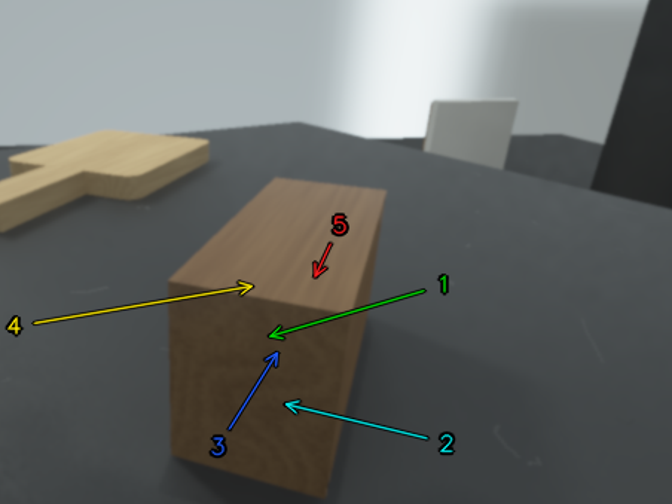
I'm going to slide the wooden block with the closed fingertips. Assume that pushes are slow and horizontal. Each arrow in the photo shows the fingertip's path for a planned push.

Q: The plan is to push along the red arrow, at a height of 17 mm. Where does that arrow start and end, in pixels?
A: From (330, 243) to (315, 276)

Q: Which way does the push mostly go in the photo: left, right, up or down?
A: down

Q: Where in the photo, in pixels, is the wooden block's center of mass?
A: (294, 302)

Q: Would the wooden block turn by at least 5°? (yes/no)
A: no
